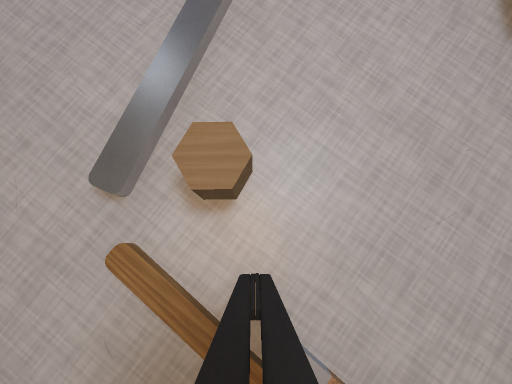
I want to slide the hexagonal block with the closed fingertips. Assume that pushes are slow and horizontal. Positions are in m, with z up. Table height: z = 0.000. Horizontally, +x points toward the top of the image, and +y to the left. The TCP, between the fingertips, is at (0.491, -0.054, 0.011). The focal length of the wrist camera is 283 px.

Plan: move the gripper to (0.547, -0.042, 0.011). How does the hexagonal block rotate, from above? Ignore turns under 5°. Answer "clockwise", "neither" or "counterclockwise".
counterclockwise

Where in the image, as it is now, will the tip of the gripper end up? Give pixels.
(236, 185)

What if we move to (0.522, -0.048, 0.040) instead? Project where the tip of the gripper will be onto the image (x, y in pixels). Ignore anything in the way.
(243, 222)

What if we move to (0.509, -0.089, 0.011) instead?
(311, 247)
